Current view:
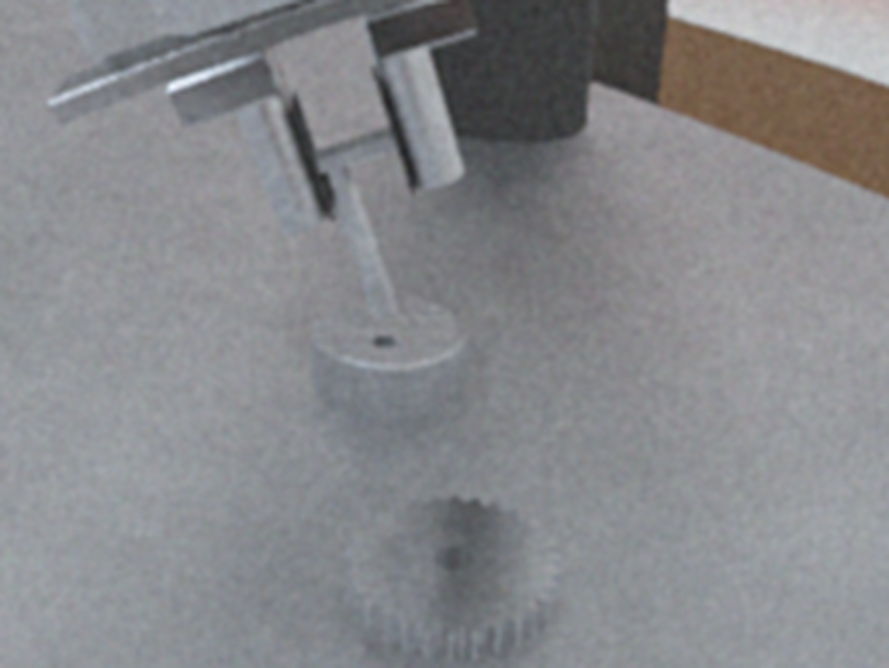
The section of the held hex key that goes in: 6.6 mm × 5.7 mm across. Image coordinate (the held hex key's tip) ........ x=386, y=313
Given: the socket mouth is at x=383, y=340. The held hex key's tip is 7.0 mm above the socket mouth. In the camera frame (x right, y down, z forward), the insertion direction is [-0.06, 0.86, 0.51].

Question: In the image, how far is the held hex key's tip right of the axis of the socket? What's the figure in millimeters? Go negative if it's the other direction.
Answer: 0.6
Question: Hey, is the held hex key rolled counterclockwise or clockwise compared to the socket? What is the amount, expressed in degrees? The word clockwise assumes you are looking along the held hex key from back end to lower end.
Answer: Unclear from this view: probably between 15° clockwise and 47° counterclockwise. A closer look or another angle would help.
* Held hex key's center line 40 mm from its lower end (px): x=336, y=172
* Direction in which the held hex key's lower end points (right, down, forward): [0.26, 0.80, 0.54]
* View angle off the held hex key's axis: 63°
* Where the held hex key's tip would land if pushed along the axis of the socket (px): x=386, y=338
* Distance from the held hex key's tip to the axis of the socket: 1.2 mm
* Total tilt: 19°
